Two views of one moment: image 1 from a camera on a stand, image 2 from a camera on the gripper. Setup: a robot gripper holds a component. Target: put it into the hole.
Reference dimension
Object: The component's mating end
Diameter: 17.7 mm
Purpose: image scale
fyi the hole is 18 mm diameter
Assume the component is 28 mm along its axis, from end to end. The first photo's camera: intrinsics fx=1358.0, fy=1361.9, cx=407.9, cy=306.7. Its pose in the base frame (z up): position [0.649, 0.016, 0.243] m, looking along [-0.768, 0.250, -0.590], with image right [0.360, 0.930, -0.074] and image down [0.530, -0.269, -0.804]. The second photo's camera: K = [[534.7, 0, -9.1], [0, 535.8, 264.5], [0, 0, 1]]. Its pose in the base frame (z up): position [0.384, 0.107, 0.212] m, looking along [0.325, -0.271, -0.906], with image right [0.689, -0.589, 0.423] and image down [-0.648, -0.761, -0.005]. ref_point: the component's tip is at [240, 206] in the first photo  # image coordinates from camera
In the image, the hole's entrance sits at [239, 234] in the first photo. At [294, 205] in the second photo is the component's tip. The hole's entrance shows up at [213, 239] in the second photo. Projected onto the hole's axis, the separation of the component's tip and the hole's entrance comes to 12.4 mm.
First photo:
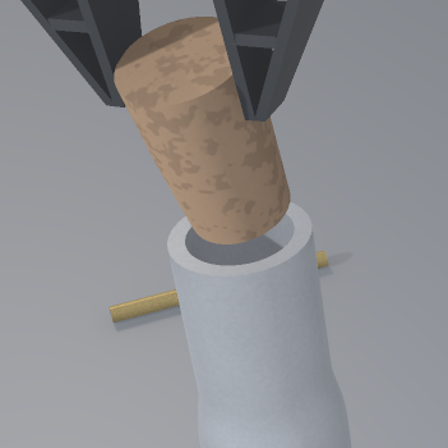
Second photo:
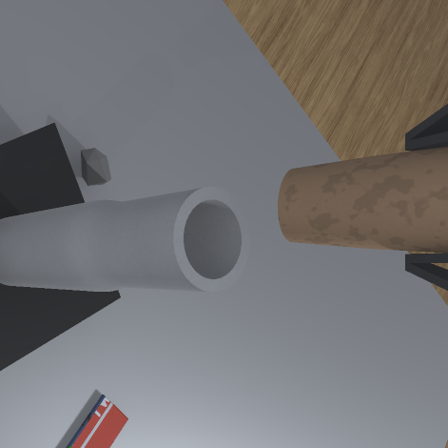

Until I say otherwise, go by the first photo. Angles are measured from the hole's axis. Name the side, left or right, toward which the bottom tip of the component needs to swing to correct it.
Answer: left
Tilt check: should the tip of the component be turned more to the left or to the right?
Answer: left
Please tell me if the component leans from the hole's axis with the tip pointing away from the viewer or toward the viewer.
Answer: away
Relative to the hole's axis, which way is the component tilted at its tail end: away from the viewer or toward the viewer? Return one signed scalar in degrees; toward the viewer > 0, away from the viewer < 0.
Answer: 10
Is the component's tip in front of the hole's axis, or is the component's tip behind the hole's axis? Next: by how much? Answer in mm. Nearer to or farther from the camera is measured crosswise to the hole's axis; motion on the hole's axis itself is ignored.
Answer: 12.0 mm in front
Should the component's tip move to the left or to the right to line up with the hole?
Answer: left
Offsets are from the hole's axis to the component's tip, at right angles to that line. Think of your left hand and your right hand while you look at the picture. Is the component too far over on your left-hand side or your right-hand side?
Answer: It's too far over on the right-hand side.
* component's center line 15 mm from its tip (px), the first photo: [210, 132]
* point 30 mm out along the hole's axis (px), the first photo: [210, 67]
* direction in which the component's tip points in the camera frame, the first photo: [0.20, 0.65, 0.73]
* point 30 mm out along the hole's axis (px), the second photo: [350, 231]
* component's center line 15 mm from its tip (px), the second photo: [377, 202]
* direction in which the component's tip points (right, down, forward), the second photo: [-0.62, -0.05, 0.78]
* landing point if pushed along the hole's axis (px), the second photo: [244, 211]
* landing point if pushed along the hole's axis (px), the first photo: [252, 273]
